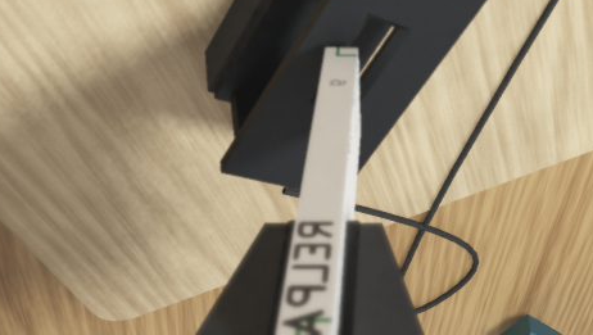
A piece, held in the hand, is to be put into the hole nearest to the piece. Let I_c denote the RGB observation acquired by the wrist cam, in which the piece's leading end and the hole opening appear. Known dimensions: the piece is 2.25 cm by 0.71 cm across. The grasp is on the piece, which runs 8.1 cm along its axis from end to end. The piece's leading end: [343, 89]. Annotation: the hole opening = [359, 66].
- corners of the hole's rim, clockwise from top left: [371, 23], [400, 33], [349, 106], [320, 97]
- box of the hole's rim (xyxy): [320, 23, 400, 106]
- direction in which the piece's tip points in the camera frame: [-0.01, -0.47, 0.88]
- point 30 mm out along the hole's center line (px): [391, 161]
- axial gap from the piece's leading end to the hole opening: 0.45 cm
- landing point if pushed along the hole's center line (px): [340, 76]
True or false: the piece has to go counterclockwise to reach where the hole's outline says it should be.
False.
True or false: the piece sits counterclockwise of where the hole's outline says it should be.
True.
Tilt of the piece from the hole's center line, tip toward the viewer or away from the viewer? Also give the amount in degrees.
12.0° away
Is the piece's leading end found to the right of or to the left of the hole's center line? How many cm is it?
0.51 cm left
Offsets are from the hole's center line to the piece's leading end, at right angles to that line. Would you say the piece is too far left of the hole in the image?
Yes
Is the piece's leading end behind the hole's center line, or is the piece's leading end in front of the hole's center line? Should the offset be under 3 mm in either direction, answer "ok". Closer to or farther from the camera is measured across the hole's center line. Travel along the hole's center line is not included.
ok
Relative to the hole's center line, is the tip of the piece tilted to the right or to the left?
right
